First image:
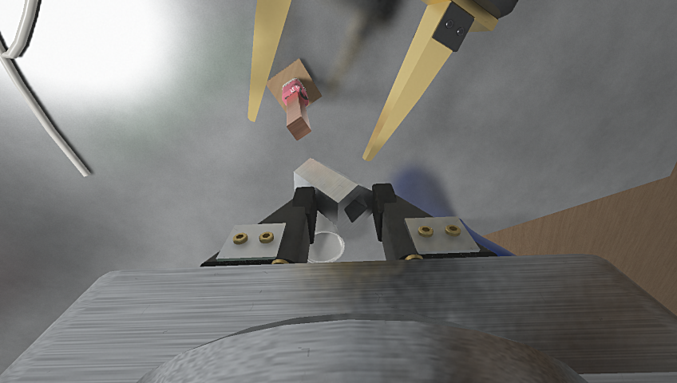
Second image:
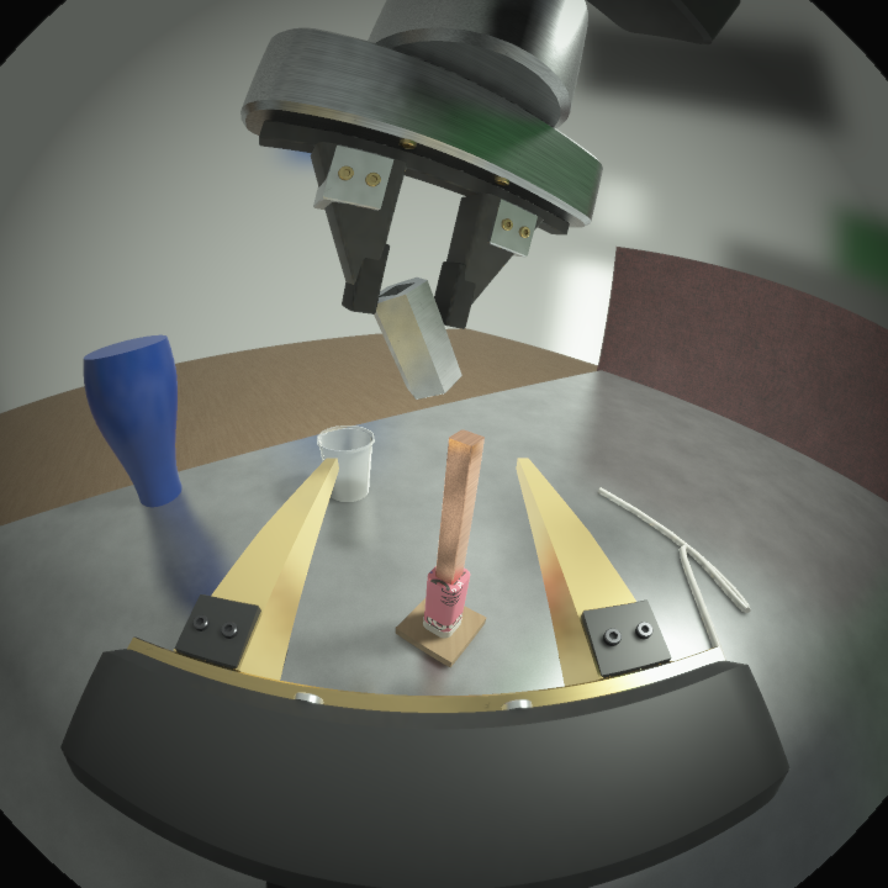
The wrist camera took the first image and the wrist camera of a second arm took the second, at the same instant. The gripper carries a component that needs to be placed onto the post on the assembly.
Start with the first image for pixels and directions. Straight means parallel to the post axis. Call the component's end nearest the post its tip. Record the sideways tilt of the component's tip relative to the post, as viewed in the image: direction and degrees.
Left, 26°
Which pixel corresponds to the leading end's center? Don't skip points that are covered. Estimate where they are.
(310, 177)
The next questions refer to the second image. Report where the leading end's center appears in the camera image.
(434, 382)
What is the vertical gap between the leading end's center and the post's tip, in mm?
13
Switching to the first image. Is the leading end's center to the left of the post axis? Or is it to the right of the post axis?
right
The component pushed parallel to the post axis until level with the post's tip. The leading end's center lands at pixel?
(308, 167)
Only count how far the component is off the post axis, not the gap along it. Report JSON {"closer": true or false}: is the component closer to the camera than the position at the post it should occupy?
{"closer": false}
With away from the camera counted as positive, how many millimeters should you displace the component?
-22 mm
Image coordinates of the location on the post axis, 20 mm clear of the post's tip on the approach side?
(300, 142)
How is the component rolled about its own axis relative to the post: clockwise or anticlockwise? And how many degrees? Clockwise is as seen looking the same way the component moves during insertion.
4° clockwise
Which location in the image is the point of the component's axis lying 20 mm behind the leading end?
(331, 192)
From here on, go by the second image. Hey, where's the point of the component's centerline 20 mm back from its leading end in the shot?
(415, 336)
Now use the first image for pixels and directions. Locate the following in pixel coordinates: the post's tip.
(299, 128)
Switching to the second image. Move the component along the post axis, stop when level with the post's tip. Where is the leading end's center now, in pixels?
(431, 414)
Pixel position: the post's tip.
(467, 437)
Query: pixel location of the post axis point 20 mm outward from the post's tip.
(473, 381)
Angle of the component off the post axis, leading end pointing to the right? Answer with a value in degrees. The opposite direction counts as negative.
22
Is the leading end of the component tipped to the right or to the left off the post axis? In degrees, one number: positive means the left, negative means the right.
-22
